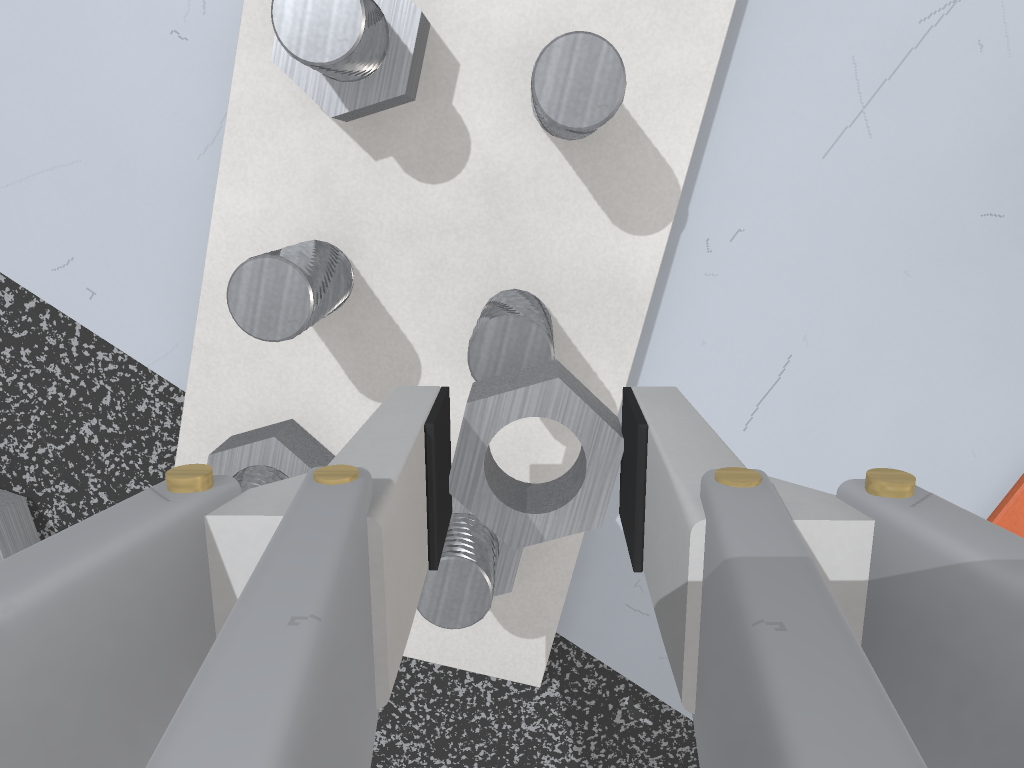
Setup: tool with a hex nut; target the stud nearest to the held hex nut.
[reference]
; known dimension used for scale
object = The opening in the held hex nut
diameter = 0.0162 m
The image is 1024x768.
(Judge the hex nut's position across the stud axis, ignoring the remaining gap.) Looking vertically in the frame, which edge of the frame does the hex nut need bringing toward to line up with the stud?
The top edge

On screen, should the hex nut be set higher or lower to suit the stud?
higher

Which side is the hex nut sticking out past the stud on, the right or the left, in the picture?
right
